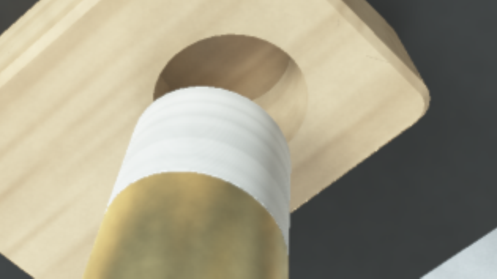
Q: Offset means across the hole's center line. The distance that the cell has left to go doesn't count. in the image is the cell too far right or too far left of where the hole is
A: too far left
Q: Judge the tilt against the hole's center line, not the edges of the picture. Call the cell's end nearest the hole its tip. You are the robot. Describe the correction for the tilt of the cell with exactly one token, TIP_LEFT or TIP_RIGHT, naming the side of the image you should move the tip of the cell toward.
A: TIP_LEFT
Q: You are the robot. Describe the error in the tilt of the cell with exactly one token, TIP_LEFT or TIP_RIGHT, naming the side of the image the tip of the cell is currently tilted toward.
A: TIP_RIGHT
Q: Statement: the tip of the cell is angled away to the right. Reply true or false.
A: true
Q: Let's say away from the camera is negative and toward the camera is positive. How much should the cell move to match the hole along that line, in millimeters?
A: +3 mm
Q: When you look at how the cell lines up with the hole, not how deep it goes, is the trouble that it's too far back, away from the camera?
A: Yes
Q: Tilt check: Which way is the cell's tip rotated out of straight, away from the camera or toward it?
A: The tip is rotated 3° away from the camera.
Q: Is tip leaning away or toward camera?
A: away
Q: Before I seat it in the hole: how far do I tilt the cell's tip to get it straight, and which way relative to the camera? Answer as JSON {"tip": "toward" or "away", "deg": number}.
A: {"tip": "toward", "deg": 3}
